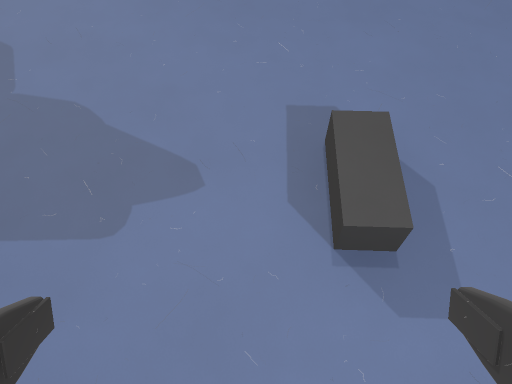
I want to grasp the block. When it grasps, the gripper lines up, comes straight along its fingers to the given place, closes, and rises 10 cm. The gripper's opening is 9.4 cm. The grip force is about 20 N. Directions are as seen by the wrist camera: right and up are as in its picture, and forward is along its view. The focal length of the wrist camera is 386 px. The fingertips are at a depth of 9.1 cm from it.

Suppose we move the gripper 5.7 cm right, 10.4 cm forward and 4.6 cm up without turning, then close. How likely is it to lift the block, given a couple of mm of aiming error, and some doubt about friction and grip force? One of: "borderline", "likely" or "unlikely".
borderline
